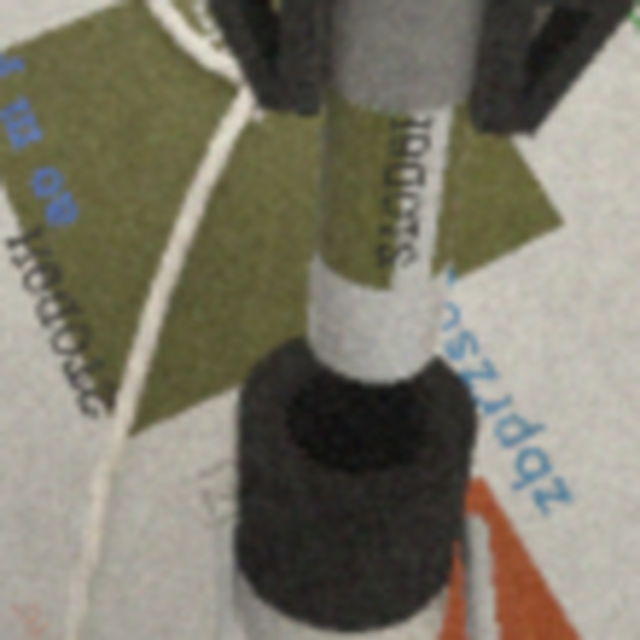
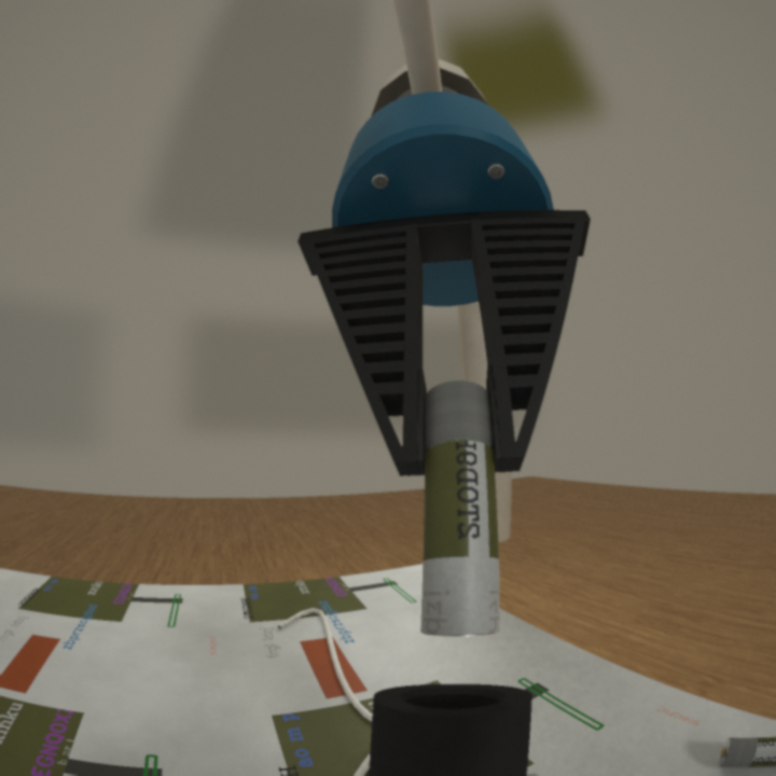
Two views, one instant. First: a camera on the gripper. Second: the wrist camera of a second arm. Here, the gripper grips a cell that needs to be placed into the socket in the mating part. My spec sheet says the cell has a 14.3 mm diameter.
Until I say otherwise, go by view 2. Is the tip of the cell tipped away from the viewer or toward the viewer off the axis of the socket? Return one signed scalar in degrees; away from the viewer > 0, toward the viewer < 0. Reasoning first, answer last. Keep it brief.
Tip at (459, 633)
50 mm back along its center line: (456, 396)
If it were straight, that would be at (456, 397)
The difference has a component of 0.7 px toward the viewer
At about 2.32 px/mm, that's 0.7 / 2.32 = 0.3 mm
Its back end leans asin(0.3 / 50) = 0° that way
Answer: 0
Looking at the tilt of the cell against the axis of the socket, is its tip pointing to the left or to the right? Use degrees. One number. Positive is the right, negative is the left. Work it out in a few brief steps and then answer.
Tip at (459, 633)
50 mm back along its center line: (456, 396)
If it were straight, that would be at (456, 397)
The difference has a component of 0.1 px to the right
At about 4.43 px/mm, that's 0.1 / 4.43 = 0.0 mm
Its back end leans asin(0.0 / 50) = 0° that way
Answer: 0
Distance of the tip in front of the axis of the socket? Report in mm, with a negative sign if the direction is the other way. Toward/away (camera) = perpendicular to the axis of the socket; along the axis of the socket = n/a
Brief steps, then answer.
View 2: tip at (459, 633), socket at (452, 696)
View 1: tip at (373, 336), socket at (358, 412)
Let g be the gap along the axis, d the offset away from view 2's camera, and s the offset to the right in view 2
s ≈ 0.9 mm
In view 2 it looks 12.0 mm out along the axis: 0.98 g + 0.22 d = 12.0
In view 1 it looks 8.6 mm out along the axis: 0.67 g + 0.74 d = 8.6
Solving: g = 12.1 mm, d = 0.7 mm
Answer: -0.7
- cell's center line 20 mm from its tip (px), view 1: (387, 198)
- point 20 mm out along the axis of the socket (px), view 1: (370, 287)
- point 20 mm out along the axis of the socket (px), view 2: (456, 593)
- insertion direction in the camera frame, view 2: [-0.05, 0.84, -0.54]
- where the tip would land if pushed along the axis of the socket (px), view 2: (457, 696)
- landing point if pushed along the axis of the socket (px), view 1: (365, 409)
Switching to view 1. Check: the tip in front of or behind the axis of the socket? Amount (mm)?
0.5 mm behind
